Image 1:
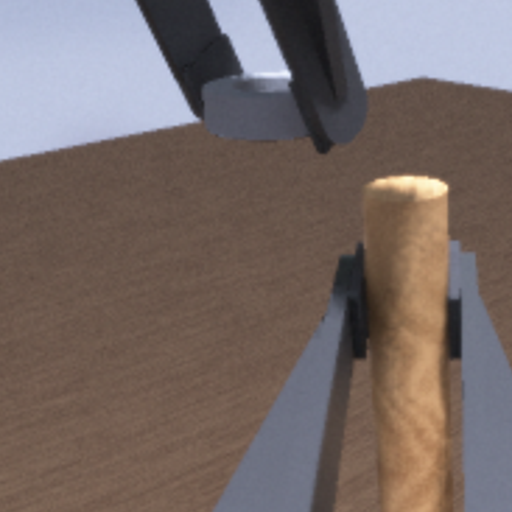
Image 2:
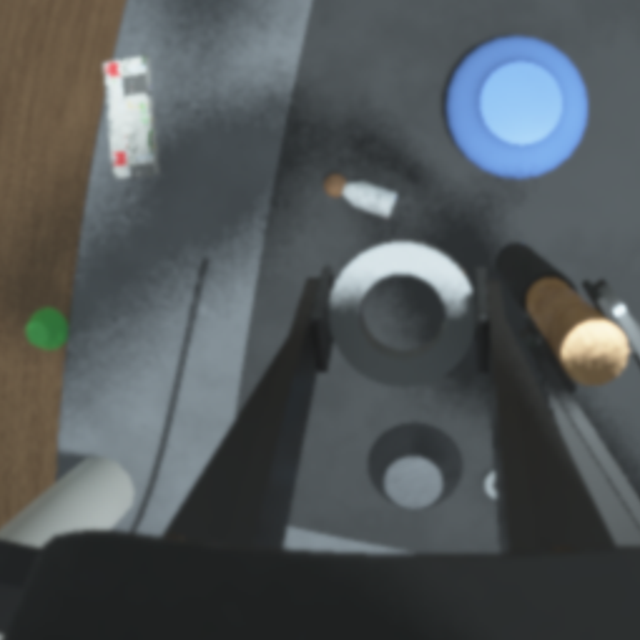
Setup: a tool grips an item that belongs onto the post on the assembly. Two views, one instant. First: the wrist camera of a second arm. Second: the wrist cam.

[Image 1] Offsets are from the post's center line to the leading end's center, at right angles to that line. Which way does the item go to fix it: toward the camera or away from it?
Toward the camera, 29 mm.

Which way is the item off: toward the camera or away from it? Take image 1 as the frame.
Away from the camera, 29 mm.

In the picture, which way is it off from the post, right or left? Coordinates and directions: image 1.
left

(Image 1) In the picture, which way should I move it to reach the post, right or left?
right

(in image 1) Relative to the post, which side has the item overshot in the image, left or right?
Left
